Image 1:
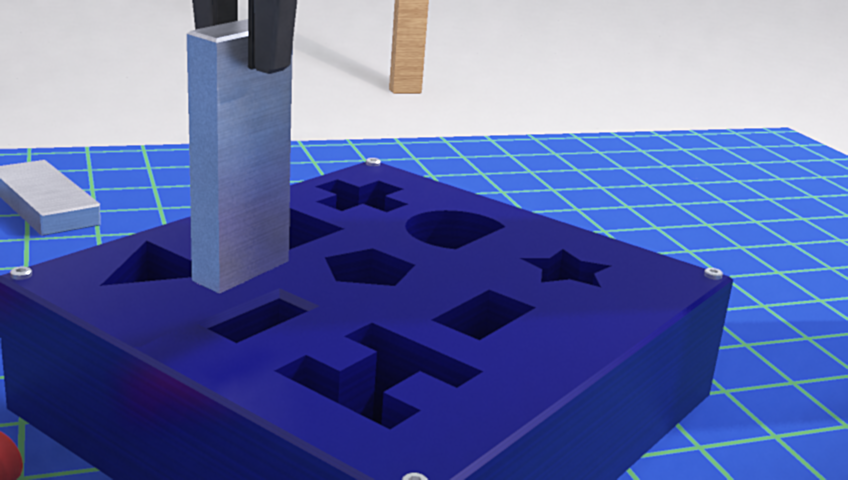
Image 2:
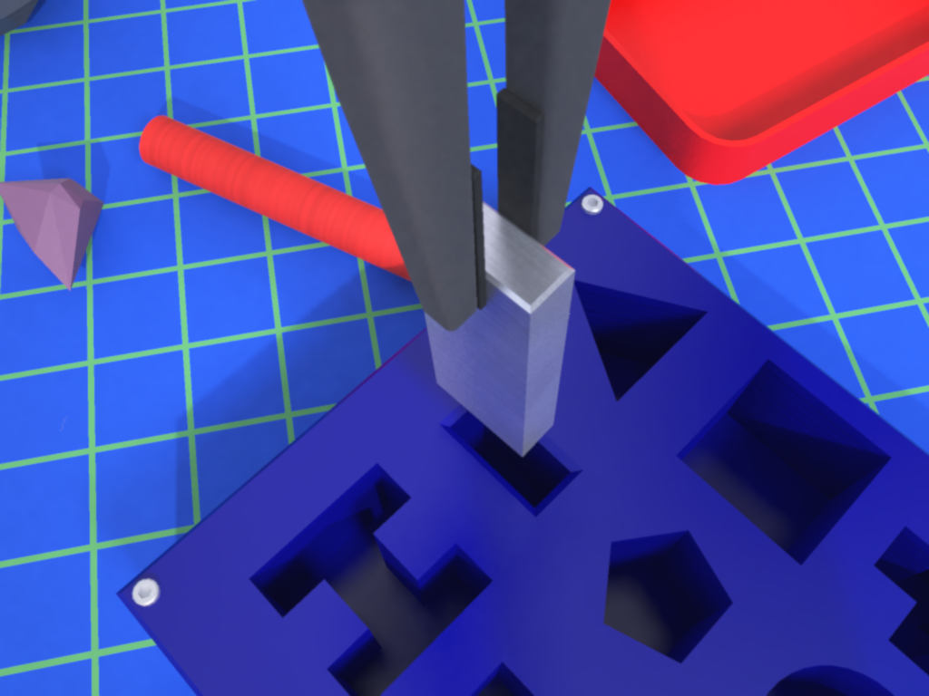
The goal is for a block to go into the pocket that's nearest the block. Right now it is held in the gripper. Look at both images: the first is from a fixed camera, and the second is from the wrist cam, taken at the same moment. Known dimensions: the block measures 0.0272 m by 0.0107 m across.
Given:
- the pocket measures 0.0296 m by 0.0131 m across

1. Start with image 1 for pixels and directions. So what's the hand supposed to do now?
Swing the block's back end 3° further from the camera, pivoting on its leading end. Shift the block 5.1 mm to the right and 4.4 mm further from the camera. Then slide it straight in.
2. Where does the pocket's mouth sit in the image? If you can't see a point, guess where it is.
[259, 314]
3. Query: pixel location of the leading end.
[241, 272]
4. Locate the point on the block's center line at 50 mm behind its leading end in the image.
[241, 103]
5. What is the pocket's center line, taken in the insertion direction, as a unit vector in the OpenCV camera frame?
[-0.07, 0.92, 0.38]
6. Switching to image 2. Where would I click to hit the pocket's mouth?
[510, 446]
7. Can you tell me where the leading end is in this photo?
[494, 404]
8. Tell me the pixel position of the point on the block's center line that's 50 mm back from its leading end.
[491, 301]
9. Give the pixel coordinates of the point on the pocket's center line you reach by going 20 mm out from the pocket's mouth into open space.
[514, 417]
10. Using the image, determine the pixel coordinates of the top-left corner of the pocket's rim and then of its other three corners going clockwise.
[449, 423], [486, 390], [572, 469], [535, 506]
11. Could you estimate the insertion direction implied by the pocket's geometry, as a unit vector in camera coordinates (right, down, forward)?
[-0.01, 0.43, 0.90]
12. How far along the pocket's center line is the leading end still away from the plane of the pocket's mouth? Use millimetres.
15.3 mm
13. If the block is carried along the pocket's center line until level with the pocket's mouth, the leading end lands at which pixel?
[492, 427]
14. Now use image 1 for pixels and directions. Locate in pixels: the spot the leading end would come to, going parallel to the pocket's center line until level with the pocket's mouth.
[241, 321]
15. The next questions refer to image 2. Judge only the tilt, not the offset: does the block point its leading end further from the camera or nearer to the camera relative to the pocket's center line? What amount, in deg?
0°
